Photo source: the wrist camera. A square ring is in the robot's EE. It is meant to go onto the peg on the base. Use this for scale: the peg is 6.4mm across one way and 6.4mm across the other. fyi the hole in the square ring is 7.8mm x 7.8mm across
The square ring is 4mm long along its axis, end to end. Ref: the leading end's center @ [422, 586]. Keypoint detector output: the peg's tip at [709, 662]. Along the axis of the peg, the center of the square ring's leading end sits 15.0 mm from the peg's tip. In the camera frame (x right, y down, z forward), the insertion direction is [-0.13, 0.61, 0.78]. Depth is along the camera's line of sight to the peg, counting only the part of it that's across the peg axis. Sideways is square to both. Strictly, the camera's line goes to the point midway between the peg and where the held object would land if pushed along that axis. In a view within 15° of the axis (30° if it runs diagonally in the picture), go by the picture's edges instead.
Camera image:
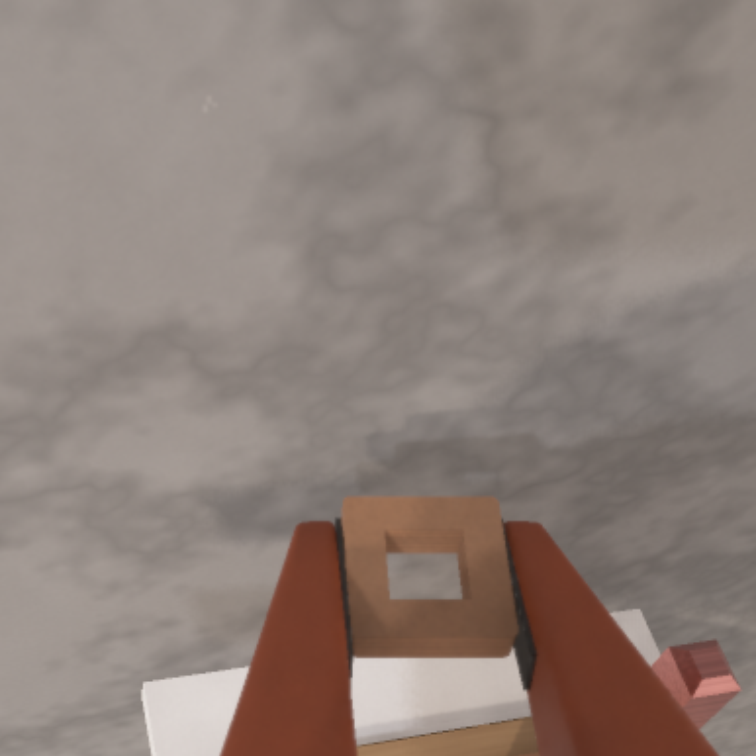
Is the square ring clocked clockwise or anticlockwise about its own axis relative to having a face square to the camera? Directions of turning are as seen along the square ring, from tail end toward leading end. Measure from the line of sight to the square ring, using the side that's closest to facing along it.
Anticlockwise
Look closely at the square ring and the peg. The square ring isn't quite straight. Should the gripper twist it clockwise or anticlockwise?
anticlockwise
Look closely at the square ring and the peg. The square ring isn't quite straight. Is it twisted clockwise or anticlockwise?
clockwise
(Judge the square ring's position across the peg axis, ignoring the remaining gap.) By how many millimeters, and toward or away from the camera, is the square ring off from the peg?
24.5 mm toward the camera.
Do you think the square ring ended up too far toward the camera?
Yes
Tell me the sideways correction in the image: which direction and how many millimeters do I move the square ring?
Right, 28.0 mm
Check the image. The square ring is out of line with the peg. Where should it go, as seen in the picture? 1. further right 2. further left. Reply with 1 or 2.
1
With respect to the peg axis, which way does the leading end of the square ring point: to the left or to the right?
Right
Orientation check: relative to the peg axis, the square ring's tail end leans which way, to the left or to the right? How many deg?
Left, 6°
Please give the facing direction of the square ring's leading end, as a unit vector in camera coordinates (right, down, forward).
[0.00, 0.63, 0.78]
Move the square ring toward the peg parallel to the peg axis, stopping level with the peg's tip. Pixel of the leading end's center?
[389, 653]
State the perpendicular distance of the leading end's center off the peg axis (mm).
37.2 mm
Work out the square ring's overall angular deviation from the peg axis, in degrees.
7°
